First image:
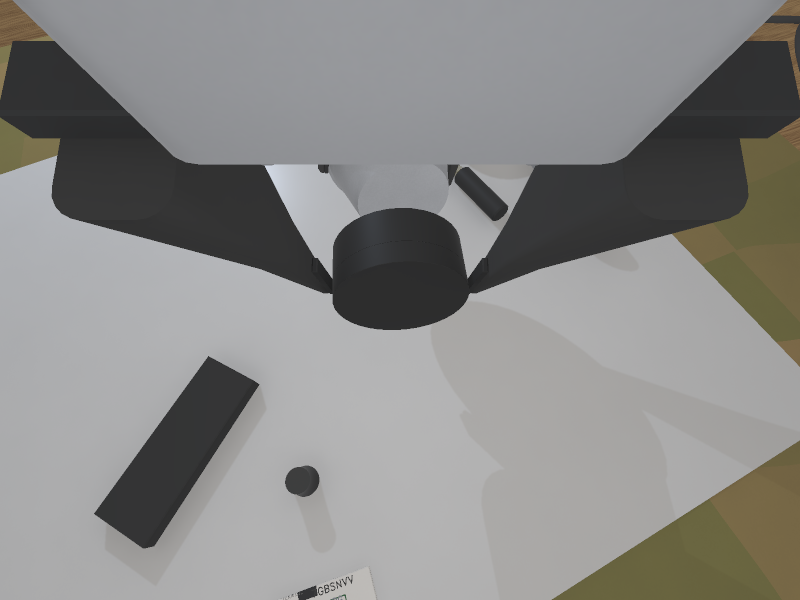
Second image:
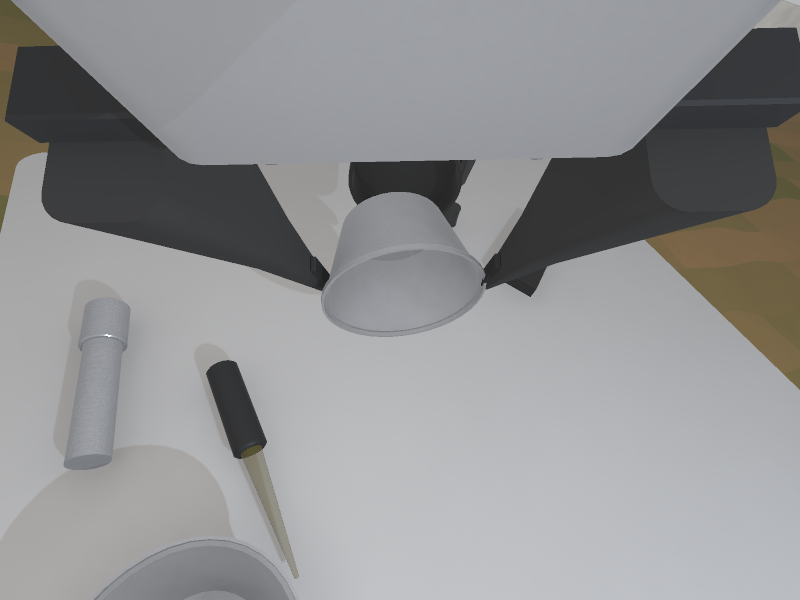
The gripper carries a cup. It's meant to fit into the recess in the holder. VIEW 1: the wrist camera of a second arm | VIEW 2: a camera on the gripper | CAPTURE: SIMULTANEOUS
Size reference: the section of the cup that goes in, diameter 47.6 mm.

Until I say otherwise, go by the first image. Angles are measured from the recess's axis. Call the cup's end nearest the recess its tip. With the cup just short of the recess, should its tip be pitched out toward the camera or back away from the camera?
Back away from the camera
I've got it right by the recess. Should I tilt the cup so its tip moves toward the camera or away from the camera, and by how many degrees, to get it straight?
Tip away from the camera, 3.3°
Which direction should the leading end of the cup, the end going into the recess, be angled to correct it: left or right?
left
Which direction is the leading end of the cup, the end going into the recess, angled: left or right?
right
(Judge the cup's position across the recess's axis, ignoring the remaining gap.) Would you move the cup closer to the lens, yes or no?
Yes
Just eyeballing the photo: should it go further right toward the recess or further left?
It should go further left.
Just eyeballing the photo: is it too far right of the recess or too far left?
It's too far right.
